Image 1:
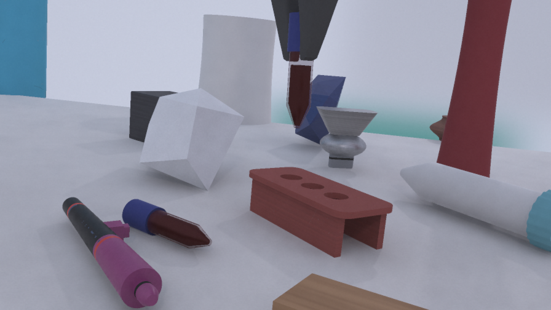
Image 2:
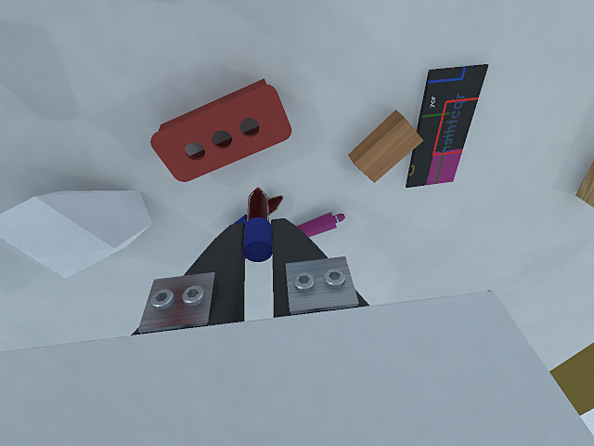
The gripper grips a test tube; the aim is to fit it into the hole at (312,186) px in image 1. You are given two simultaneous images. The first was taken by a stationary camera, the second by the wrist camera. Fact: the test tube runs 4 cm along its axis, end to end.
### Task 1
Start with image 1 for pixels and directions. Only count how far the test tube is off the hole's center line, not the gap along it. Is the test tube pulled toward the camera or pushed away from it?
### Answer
pulled
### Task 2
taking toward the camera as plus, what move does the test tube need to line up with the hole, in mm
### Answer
-18 mm
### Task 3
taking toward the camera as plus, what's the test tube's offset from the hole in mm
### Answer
+18 mm
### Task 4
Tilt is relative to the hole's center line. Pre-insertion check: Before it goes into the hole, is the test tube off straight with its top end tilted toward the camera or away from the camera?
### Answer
Its top end is tilted 3.9° away from the camera.
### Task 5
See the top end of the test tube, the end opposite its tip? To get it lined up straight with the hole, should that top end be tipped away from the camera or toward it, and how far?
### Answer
Toward the camera, 3.9 degrees.
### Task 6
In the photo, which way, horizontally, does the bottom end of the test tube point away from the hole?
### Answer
Right
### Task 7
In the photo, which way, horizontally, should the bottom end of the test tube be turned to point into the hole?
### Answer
Left
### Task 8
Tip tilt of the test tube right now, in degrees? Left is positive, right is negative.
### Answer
-2.0°
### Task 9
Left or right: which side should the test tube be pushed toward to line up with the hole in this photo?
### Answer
right
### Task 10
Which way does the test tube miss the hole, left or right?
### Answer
left
